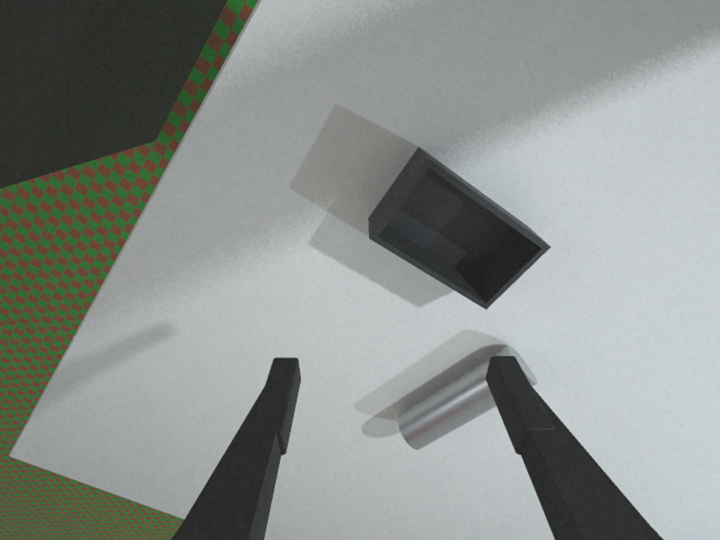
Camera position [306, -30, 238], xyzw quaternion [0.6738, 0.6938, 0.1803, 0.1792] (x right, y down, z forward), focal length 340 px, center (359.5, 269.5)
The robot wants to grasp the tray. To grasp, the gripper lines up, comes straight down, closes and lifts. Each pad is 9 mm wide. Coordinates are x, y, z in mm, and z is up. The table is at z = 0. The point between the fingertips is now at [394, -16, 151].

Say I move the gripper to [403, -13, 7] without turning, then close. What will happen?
It's held firmly, and lifts cleanly.

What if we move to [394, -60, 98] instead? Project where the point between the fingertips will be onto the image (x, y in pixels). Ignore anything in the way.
[293, 283]

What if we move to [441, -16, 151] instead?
[384, 450]

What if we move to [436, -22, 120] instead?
[368, 383]

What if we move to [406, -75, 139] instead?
[239, 363]

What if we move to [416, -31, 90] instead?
[353, 313]

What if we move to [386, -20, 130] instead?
[380, 313]

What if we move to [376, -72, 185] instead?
[171, 414]

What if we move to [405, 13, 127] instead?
[454, 347]
